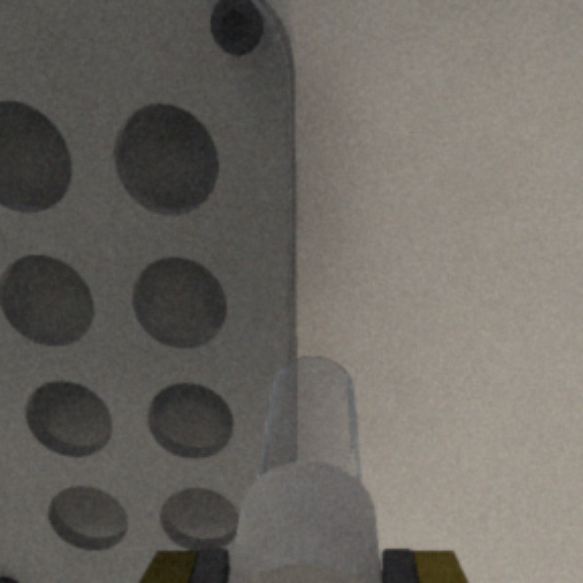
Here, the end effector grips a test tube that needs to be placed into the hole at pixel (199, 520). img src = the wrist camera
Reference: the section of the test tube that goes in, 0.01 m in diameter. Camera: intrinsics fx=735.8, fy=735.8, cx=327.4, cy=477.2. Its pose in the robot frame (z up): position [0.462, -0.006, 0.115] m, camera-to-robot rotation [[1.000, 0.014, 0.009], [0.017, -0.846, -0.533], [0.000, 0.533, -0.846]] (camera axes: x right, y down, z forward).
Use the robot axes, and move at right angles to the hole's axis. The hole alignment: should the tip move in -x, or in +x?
-x

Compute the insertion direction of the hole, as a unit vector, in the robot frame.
[0.00, 0.00, -1.00]

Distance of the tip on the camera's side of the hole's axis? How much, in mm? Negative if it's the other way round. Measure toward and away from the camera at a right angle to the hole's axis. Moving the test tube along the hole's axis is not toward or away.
+32.5

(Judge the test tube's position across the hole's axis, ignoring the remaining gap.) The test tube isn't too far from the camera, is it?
No, it isn't.

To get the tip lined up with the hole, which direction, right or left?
left

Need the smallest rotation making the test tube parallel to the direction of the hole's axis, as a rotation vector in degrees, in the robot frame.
[0, 0, 0]

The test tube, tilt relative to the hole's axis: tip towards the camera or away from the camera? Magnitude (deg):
0°

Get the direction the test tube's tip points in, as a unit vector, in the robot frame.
[0.00, 0.00, -1.00]
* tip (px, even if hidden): (313, 391)
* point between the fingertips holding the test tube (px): (306, 574)
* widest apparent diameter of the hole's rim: 80 px
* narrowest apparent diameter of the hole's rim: 63 px
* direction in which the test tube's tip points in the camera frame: [0.00, -0.53, 0.85]
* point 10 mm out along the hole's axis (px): (189, 560)
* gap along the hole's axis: 14.9 mm
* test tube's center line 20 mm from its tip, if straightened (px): (309, 482)
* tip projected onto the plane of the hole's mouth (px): (315, 344)
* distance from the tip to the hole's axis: 34.7 mm
